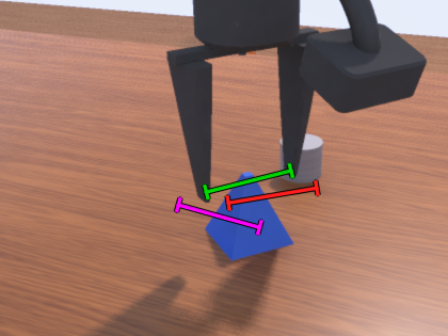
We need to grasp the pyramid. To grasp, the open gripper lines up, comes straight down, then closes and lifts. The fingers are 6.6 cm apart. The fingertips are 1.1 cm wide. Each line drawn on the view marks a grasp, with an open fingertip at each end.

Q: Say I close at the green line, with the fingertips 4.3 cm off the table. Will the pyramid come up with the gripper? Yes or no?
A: Yes
